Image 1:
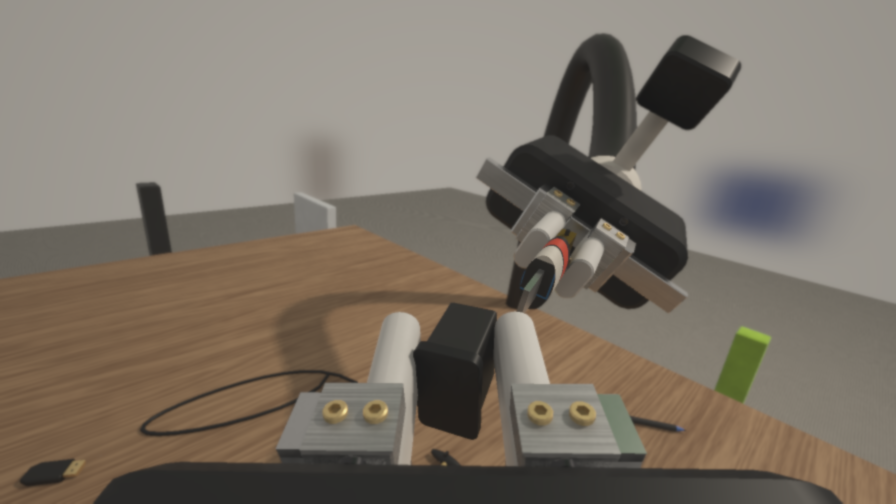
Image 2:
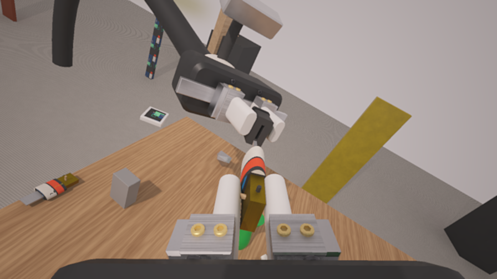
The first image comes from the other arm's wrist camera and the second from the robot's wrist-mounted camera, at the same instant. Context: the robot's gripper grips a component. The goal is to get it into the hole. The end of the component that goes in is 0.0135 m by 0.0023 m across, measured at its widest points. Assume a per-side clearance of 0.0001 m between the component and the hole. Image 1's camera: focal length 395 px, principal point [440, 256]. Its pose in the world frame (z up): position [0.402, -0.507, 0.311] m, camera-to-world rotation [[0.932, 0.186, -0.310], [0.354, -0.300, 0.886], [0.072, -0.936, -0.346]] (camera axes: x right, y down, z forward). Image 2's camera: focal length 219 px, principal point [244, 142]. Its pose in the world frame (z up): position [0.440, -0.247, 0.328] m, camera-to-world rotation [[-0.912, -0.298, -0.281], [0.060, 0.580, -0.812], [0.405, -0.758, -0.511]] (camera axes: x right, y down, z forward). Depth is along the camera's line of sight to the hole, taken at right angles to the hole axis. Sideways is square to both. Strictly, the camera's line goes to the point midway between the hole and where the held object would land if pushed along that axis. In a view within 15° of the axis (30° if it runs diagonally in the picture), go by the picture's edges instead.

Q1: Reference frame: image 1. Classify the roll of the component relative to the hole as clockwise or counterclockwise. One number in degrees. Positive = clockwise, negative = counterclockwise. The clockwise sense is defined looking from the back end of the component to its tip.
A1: -11.1
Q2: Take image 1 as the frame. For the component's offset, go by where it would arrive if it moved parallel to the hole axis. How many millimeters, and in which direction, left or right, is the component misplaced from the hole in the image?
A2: 11 mm, right
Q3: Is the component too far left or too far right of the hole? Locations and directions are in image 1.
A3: right
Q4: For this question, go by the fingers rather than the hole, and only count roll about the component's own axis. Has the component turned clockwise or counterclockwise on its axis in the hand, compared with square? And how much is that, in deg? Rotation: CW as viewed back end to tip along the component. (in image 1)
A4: 16.4° clockwise
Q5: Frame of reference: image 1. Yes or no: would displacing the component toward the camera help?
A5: Yes
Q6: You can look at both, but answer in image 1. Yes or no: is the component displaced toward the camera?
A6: No
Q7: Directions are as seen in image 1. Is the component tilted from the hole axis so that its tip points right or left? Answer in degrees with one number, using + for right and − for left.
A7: -9.1
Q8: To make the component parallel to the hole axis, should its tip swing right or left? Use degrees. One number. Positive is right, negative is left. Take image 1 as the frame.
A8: 9.1
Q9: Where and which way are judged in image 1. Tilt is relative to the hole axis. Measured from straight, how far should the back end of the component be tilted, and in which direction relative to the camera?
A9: 3.0°, toward the camera
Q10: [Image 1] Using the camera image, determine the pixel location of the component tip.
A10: [521, 304]
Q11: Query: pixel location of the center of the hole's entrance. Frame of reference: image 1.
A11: [472, 340]
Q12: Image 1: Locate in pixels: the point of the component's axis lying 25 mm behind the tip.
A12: [541, 278]
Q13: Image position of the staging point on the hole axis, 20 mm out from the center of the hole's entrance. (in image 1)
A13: [489, 305]
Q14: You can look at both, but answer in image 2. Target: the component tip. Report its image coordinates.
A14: [252, 148]
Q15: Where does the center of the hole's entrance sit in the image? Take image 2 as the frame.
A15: [259, 132]
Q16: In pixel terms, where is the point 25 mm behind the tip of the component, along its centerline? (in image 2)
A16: [252, 168]
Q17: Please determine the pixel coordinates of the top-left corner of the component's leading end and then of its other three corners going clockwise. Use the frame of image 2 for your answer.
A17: [253, 140], [256, 141], [251, 156], [248, 155]
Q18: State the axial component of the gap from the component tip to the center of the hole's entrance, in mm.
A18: 29
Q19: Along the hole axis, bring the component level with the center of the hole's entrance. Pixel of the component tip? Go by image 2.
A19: [247, 132]
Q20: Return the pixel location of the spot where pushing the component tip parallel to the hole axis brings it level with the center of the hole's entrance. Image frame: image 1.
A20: [503, 356]
